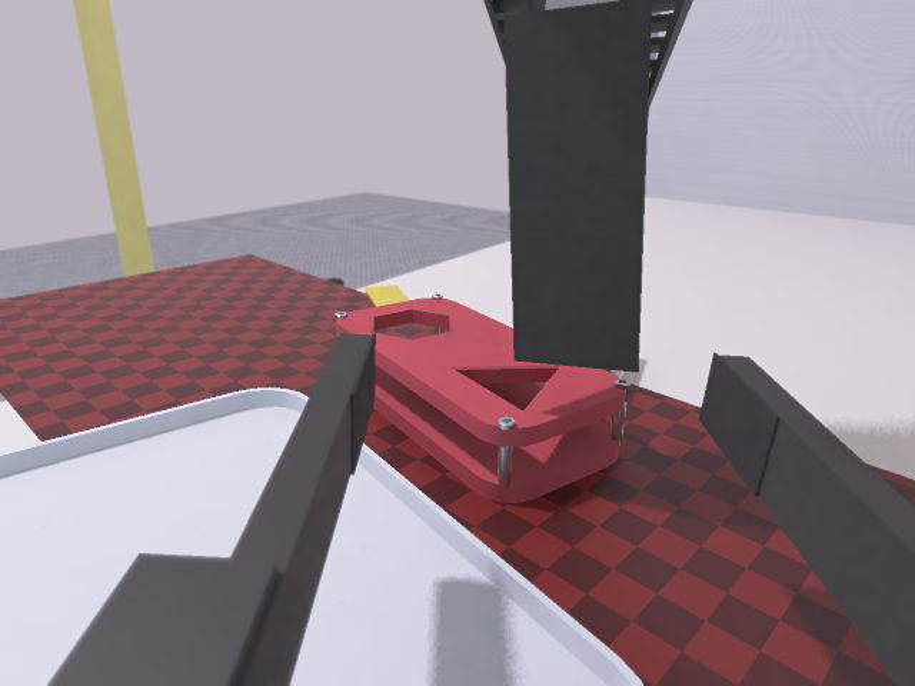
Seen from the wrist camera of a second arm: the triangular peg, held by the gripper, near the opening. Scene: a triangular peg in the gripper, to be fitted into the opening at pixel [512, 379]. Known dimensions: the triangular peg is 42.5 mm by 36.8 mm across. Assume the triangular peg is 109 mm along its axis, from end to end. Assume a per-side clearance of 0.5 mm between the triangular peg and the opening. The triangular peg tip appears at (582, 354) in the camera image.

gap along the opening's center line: 20.8 mm
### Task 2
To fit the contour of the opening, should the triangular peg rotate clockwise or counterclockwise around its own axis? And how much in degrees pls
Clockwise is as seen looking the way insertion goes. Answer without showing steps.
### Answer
32° clockwise
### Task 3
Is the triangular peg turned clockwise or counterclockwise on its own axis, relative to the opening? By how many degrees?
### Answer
32° counterclockwise
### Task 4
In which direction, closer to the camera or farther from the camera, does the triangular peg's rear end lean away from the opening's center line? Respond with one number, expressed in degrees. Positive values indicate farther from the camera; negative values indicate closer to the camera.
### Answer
3
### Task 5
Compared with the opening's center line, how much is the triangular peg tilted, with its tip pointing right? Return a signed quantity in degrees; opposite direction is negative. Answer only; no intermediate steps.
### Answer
4
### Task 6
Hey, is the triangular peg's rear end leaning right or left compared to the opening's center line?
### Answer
left
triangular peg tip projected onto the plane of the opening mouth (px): (577, 407)
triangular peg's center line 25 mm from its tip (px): (582, 285)
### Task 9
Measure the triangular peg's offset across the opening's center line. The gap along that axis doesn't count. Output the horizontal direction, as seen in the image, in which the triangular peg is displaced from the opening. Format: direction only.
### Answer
right
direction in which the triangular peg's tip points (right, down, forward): [0.06, 0.95, 0.32]
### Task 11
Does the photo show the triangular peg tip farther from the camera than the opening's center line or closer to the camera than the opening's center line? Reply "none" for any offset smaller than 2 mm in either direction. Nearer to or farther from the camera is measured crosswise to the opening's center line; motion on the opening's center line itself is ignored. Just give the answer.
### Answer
closer
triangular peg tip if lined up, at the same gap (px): (514, 331)
